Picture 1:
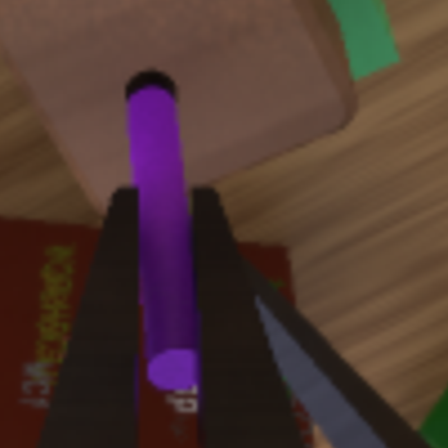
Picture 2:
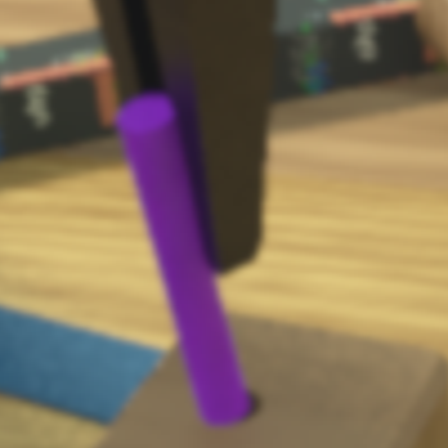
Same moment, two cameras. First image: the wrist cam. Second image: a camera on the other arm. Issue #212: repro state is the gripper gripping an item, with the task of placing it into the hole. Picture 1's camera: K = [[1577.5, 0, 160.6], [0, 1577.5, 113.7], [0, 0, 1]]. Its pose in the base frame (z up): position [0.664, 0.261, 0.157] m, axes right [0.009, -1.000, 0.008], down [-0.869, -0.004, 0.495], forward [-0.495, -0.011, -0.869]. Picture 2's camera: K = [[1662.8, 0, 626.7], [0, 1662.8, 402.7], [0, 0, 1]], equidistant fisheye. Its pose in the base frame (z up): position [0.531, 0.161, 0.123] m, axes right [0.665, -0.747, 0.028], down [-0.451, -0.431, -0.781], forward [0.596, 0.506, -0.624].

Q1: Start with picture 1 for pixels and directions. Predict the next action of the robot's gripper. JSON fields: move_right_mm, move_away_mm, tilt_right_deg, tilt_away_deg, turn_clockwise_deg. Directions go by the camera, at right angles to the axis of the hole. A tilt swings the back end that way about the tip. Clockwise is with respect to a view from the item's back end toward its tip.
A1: {"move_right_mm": 0.0, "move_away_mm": -1.2, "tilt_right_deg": -3, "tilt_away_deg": -8, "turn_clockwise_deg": 0}
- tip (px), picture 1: x=151, y=107
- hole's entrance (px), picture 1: x=151, y=93
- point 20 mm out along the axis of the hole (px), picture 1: x=151, y=214
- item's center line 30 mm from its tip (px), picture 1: x=175, y=346
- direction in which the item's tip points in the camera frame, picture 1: [-0.07, -0.61, 0.79]
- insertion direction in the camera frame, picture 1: [-0.01, -0.50, 0.87]
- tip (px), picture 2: x=224, y=407
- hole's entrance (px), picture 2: x=235, y=405
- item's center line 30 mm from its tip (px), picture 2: x=152, y=139
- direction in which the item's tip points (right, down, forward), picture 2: [0.02, 0.68, 0.73]
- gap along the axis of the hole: 0.5 mm
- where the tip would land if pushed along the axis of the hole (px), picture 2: x=225, y=411
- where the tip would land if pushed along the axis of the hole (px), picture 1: x=151, y=105
